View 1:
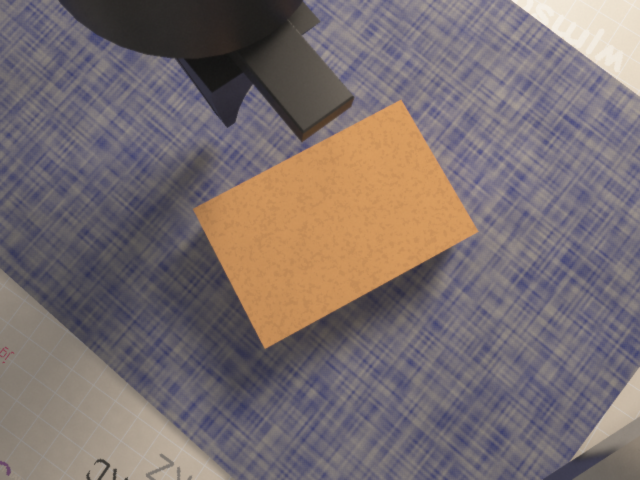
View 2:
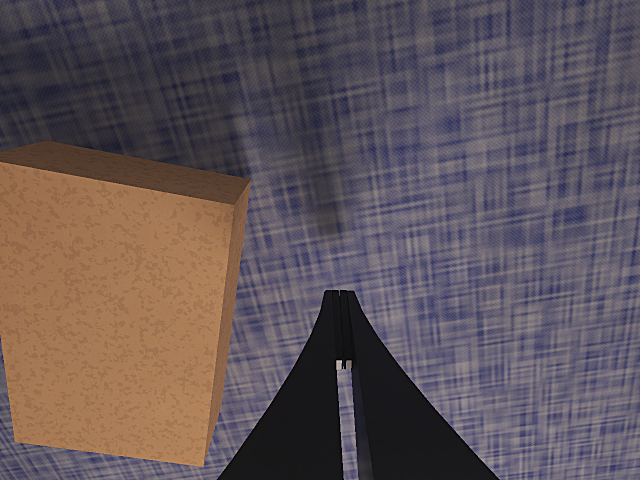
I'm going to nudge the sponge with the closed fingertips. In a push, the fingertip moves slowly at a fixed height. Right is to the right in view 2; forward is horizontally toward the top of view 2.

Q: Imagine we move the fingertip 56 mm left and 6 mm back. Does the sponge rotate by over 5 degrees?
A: No.
